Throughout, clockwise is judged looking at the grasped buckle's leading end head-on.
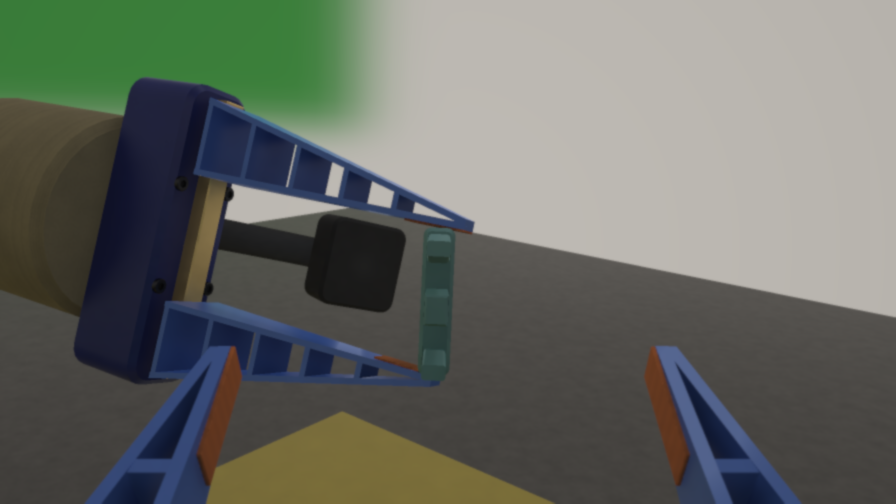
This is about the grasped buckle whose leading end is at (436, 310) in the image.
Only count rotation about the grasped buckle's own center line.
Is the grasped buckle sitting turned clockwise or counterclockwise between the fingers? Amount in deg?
counterclockwise, 9.7 deg
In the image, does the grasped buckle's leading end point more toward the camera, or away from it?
toward
